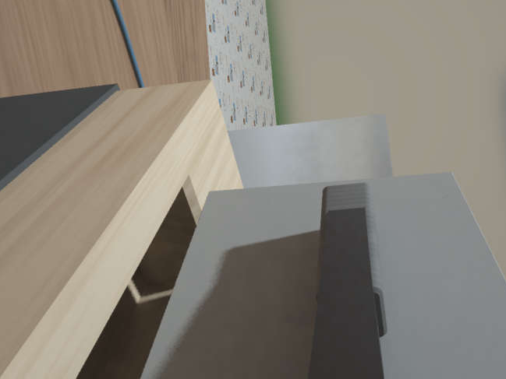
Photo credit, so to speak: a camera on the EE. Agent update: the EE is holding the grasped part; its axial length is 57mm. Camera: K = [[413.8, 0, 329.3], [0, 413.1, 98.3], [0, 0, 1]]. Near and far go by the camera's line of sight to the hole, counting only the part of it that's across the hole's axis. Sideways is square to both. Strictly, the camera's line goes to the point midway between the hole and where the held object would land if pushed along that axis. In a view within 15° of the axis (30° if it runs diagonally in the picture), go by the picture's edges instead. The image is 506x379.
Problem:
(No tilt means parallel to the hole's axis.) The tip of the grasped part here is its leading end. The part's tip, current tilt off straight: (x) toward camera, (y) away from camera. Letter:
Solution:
x
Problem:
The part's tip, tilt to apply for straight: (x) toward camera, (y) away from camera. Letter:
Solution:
y
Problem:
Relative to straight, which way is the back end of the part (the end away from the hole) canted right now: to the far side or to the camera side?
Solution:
Far side
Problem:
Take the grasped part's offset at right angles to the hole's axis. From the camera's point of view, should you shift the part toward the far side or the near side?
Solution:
The near side
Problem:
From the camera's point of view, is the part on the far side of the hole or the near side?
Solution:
The far side
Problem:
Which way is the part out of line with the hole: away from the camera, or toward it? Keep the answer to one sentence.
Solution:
It is out of line away from the camera.
